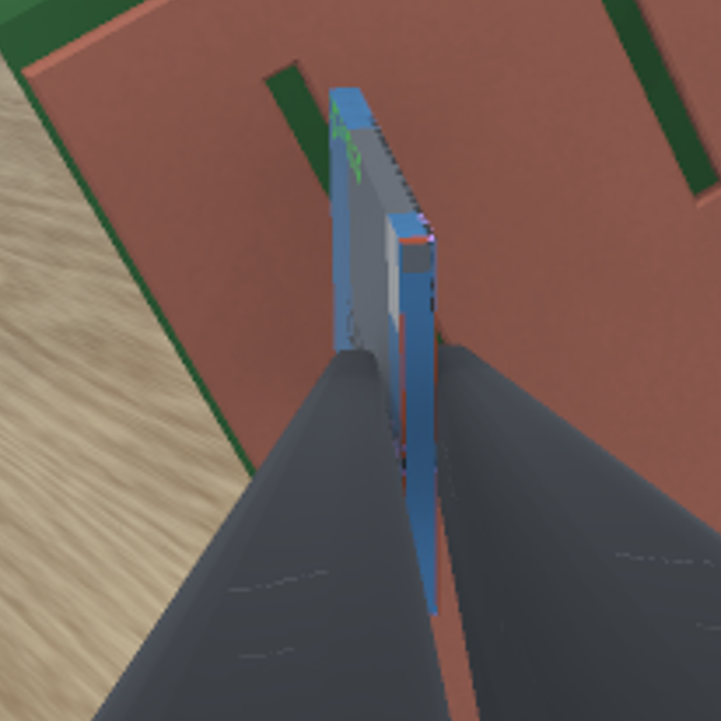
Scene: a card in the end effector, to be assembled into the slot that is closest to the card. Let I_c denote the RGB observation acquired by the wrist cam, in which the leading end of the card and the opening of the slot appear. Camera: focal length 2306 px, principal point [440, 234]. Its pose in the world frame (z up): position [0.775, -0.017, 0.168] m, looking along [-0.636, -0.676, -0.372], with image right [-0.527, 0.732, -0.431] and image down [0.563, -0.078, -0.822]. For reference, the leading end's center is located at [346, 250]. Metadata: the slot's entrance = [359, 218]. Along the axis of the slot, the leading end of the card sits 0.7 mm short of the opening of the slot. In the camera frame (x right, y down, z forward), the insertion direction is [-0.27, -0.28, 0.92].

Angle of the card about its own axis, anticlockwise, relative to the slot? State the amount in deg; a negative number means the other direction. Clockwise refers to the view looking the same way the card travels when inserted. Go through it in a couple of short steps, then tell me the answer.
Across its leading end, its midline runs from [332, 251] to [361, 249]
Matched to the slot, that would run from [333, 257] to [360, 243]
So it's rolled about 25° clockwise
Final answer: -25

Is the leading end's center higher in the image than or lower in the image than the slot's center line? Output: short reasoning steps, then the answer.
Leading end at [346, 250], slot at [359, 218]
Gap along the axis ≈ 0.7 mm
Pushed straight in, it lands at [344, 247]
Its miss has a component of 27.4 px toward the bottom of the picture
Scale that way ≈ 13.48 px/mm
Offset = 27.4 / 13.48 = 2.0 mm
Final answer: Lower

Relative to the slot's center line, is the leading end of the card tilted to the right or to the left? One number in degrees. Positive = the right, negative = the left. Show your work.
Leading end at [346, 250]
30 mm back along its center line: [414, 420]
If it were straight, that would be at [463, 395]
The difference has a component of 47.8 px to the left
At about 16.49 px/mm, that's 47.8 / 16.49 = 2.9 mm
Its tail end leans asin(2.9 / 30) = 6° that way, so its leading end points to the right
Final answer: 6

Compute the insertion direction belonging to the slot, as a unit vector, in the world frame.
[-0.60, -0.80, 0.00]

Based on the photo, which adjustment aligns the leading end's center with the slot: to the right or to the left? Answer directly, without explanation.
Right

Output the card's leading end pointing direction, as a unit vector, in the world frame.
[-0.69, -0.73, 0.00]

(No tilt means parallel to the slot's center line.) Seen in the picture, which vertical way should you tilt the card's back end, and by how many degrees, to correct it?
Up, 3°

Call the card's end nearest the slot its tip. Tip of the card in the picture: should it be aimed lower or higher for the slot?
lower
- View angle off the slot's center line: 21°
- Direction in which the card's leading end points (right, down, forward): [-0.17, -0.33, 0.93]
